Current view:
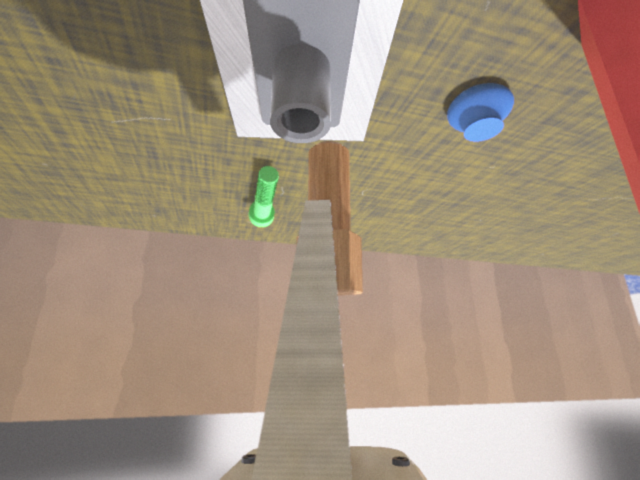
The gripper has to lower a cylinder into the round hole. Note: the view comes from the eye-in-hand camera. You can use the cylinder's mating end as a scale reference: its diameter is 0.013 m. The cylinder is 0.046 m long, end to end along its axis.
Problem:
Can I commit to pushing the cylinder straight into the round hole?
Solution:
Not yet. Swing the cylinder's rear end 7 degrees towards the camera, pivoting on its tip. Shift the cylinder 9.5 mm left and 5.2 mm away from the camera. Then slide it straight in.
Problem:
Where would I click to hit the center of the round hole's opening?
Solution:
[300, 124]
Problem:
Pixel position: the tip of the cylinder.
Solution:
[328, 148]
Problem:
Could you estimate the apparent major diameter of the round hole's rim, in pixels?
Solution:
39
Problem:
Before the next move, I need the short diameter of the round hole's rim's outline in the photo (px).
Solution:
25
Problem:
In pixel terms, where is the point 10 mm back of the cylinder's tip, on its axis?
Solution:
[328, 177]
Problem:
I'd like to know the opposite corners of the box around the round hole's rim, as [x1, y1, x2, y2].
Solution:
[281, 111, 319, 136]
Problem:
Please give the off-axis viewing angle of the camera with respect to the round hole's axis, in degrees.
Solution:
52
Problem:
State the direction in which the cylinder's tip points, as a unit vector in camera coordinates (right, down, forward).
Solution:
[0.00, -0.97, 0.22]
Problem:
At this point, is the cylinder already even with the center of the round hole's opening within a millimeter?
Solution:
no
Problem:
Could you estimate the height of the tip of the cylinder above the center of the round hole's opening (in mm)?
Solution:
13.3
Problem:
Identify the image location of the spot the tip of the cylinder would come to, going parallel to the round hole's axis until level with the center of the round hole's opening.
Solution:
[328, 114]
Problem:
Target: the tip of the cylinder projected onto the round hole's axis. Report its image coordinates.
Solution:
[299, 157]
